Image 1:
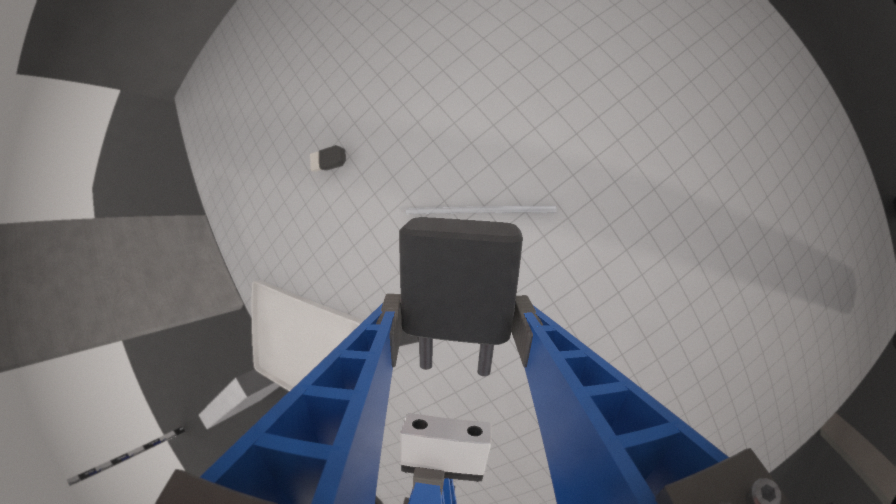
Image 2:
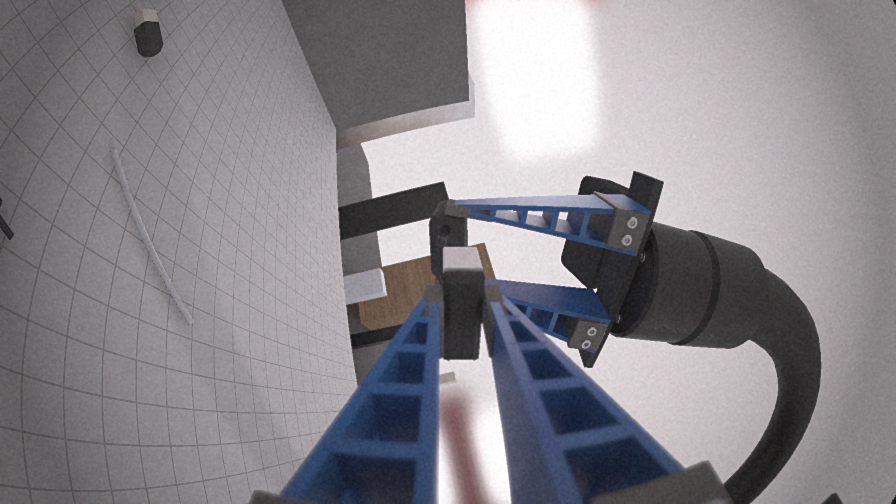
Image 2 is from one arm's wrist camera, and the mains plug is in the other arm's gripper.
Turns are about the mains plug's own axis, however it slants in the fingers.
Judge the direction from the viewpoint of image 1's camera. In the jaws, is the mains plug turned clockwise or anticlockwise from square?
Clockwise
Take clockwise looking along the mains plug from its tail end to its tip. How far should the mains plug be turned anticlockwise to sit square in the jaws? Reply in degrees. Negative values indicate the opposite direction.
+10
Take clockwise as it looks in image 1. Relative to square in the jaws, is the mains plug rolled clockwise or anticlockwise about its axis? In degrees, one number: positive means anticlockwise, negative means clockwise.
-10
